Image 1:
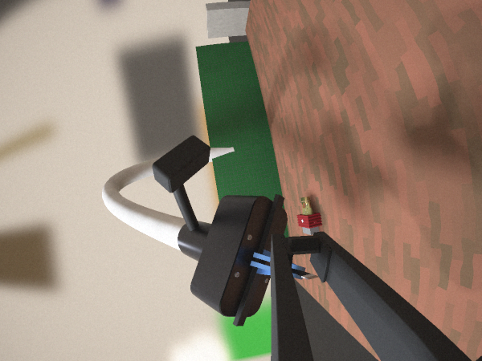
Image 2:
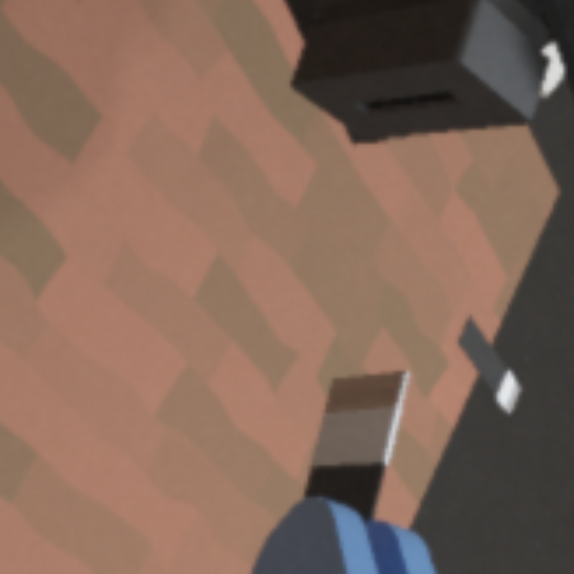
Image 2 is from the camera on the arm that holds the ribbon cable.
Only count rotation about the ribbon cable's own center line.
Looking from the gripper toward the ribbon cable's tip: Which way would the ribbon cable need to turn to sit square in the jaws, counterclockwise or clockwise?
counterclockwise
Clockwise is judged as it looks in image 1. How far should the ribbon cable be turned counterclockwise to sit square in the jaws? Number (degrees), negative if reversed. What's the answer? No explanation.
-24
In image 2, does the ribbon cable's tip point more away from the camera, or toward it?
away
